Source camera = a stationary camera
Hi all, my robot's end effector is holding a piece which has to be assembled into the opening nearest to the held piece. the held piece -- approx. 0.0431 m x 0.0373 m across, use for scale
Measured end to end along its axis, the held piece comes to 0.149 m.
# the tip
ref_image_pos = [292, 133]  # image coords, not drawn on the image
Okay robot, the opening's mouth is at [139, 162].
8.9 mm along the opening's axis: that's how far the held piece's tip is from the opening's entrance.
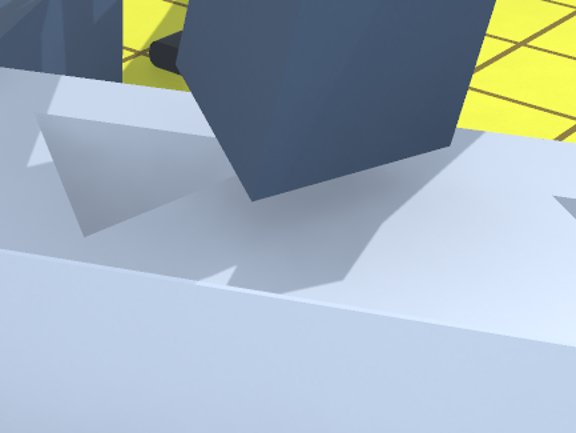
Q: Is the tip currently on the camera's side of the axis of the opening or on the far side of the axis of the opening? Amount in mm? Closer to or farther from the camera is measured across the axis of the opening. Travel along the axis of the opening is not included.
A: camera's side, 7.5 mm
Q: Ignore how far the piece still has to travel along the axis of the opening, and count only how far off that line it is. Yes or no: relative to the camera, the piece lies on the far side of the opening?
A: No
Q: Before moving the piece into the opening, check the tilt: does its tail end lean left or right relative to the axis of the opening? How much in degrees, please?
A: right, 9.9°
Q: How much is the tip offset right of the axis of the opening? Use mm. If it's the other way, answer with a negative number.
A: 22.4
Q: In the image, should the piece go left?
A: Yes
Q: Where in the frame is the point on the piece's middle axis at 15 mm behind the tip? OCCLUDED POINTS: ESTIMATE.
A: [318, 36]
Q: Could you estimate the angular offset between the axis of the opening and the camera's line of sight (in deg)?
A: 64.8°
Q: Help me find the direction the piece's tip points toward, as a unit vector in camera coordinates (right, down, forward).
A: [-0.18, 0.84, 0.51]
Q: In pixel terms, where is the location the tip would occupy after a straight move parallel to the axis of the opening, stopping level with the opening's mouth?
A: [289, 190]
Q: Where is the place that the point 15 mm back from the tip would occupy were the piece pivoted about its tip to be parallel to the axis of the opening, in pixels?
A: [299, 34]
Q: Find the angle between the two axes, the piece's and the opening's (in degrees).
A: 9.9°
